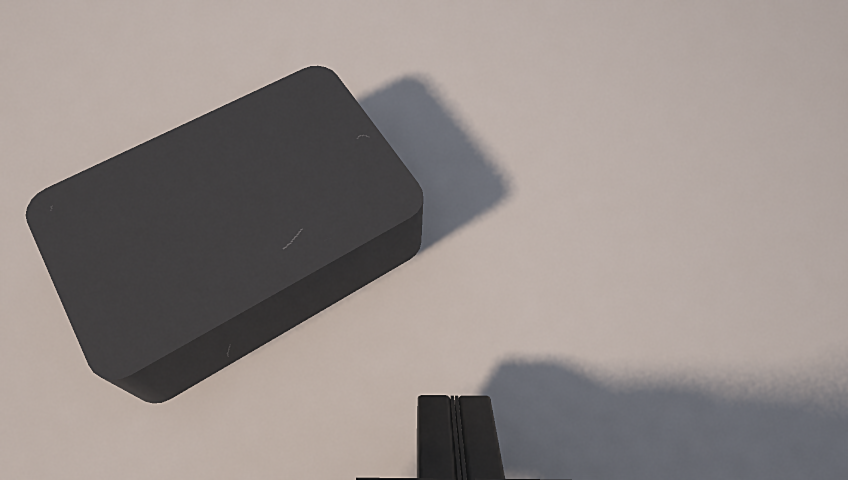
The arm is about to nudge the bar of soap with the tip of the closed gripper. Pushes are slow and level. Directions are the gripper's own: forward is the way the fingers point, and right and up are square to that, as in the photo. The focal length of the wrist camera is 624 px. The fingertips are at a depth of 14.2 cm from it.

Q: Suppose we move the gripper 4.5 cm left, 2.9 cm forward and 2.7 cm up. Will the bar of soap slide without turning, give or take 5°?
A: Yes.

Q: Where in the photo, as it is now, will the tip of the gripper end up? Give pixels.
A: (274, 258)
